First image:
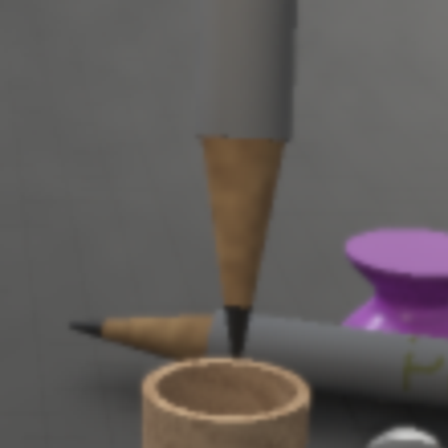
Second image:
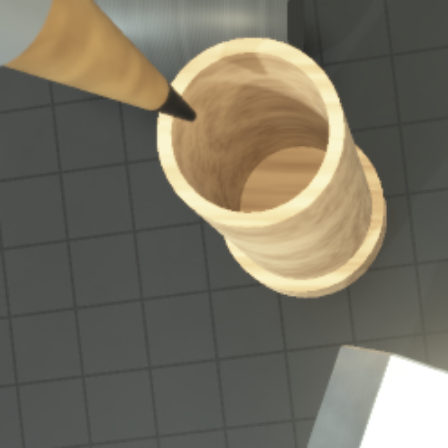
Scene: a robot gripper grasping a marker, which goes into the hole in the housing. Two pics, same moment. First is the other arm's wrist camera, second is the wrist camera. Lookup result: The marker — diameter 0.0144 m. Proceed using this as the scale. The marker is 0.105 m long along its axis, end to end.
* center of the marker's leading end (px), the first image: (236, 359)
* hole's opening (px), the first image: (226, 388)
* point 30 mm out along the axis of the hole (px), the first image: (233, 189)
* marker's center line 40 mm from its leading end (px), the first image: (245, 86)
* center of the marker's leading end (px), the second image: (191, 116)
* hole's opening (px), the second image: (249, 132)
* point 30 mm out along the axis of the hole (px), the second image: (172, 18)
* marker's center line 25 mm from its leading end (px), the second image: (50, 26)
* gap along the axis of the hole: 2 mm
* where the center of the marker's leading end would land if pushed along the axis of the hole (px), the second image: (196, 121)
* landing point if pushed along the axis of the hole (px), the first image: (236, 371)
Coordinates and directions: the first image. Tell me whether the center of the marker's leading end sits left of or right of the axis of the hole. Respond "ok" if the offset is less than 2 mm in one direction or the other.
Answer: ok
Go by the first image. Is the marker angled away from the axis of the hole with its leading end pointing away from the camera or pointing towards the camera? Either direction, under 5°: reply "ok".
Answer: towards
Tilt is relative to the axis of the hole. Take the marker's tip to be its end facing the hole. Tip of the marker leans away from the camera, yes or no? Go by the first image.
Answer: No
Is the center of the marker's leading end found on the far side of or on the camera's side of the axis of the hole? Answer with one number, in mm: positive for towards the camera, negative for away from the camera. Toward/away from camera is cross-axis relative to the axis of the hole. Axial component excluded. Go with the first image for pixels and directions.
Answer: -7
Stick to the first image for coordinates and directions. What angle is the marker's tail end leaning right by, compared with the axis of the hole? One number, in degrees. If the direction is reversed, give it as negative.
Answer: 0
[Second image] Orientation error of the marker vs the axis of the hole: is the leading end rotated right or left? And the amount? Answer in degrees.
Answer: right, 16°
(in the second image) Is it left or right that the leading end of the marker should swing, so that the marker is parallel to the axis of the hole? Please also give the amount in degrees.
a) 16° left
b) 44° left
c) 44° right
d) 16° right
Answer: a
